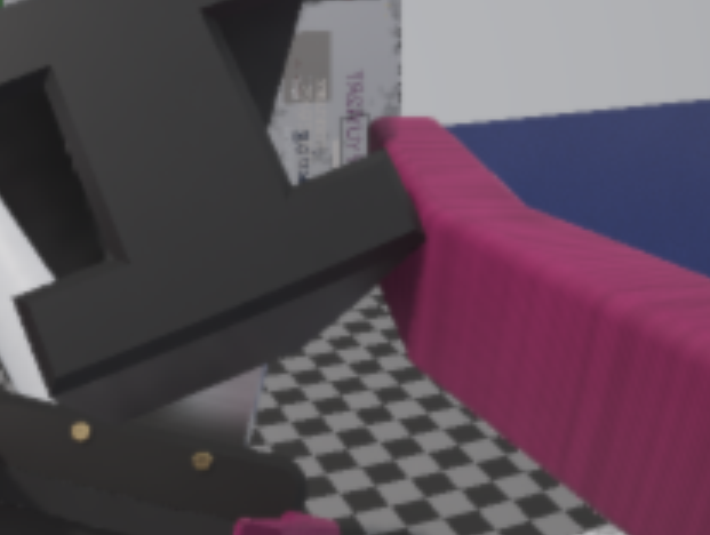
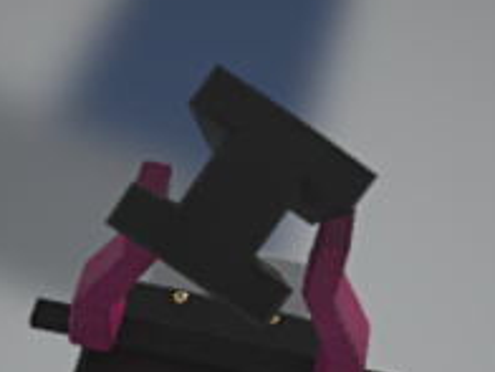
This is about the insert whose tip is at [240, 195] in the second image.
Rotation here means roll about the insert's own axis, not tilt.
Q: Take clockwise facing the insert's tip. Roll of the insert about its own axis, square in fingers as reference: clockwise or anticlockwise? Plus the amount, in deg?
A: 22° clockwise
